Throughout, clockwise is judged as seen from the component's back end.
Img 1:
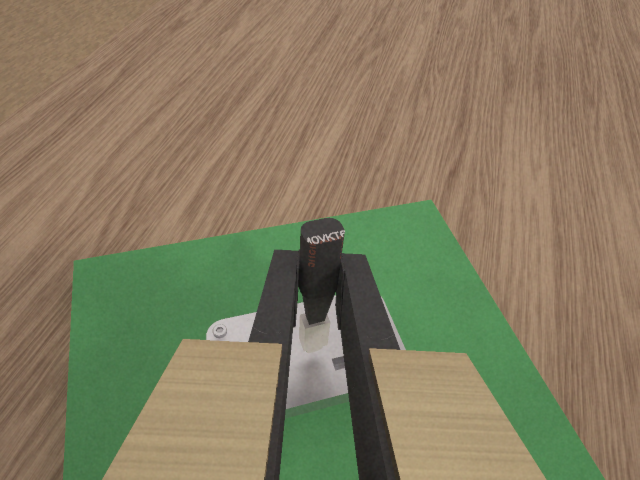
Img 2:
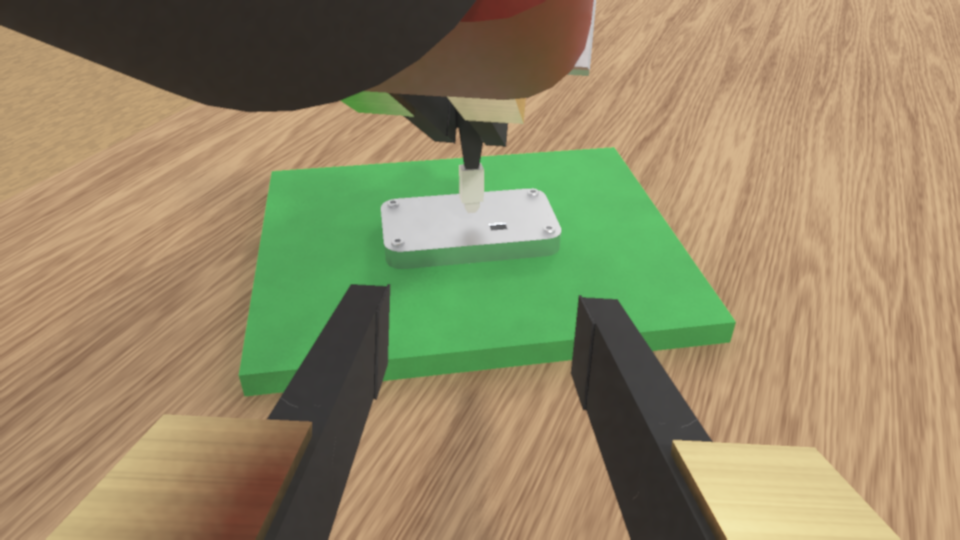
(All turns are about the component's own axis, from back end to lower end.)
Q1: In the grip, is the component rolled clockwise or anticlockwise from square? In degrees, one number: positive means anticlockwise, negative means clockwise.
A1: 20
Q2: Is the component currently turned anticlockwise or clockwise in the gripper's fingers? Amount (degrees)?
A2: 20° anticlockwise
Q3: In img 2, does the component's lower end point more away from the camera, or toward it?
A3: Away
